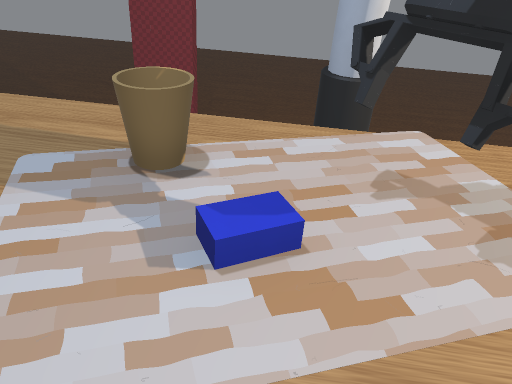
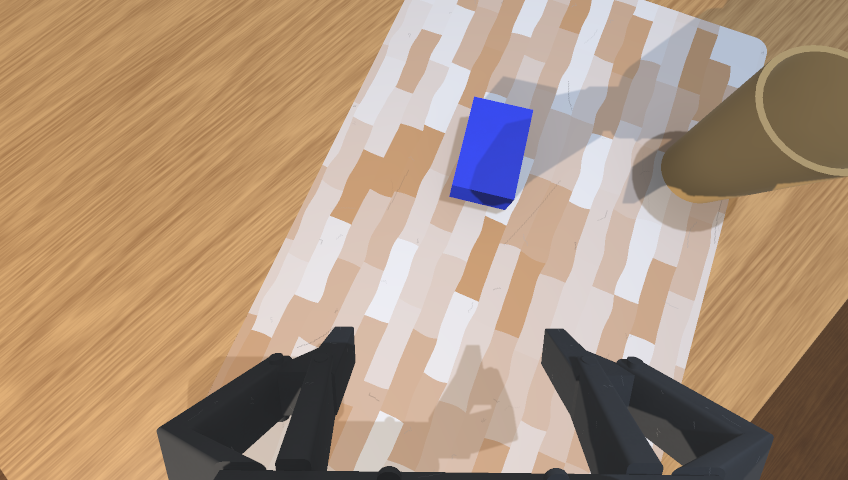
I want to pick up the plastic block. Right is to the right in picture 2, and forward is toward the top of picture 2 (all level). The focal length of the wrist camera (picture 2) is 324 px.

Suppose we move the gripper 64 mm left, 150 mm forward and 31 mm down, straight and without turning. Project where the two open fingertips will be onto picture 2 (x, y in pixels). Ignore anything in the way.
[267, 73] and [399, 74]

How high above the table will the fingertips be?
45 mm

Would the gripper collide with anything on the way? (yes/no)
no

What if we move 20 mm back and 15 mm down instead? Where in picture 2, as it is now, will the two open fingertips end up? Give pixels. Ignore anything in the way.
[360, 385] and [533, 387]

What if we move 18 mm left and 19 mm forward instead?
[315, 298] and [498, 300]

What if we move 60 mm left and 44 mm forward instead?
[223, 240] and [400, 241]

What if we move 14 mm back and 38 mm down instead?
[369, 362] and [518, 363]

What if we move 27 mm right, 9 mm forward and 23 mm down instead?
[421, 318] and [580, 320]

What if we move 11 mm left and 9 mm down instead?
[335, 341] and [511, 343]

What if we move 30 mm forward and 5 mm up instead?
[354, 272] and [542, 274]

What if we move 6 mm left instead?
[341, 345] and [529, 346]
